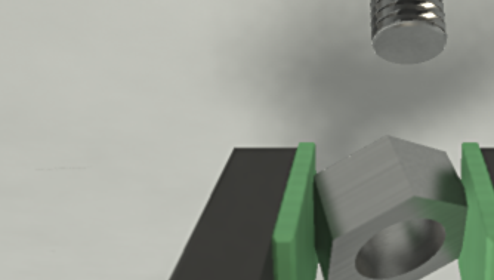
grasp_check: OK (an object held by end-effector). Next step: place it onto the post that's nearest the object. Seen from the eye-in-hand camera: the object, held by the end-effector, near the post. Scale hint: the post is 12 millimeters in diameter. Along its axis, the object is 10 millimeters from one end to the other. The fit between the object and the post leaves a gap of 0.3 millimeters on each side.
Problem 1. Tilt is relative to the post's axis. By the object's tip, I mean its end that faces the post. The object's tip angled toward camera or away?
away

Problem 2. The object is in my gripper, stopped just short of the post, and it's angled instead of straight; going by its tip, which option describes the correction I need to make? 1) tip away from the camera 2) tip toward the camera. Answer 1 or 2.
2

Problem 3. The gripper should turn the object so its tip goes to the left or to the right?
So the tip goes to the right.

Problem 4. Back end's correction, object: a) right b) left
b

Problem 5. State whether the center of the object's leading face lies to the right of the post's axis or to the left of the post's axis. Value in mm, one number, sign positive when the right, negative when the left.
-5.9

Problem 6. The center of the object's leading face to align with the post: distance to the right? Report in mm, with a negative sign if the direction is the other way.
+5.9

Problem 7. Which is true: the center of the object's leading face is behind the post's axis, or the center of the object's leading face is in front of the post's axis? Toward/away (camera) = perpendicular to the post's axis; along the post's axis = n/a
behind

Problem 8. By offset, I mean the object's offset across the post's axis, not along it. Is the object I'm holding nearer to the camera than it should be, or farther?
It's farther than it should be.
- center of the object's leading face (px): (376, 187)
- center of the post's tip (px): (409, 45)
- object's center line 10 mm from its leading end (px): (400, 248)
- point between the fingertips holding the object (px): (388, 203)
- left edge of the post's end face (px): (372, 47)
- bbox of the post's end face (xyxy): [372, 24, 446, 65]
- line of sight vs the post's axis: 57°
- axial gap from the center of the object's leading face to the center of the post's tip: 20.1 mm
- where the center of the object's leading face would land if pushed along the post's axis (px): (372, 66)
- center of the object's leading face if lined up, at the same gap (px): (418, 170)
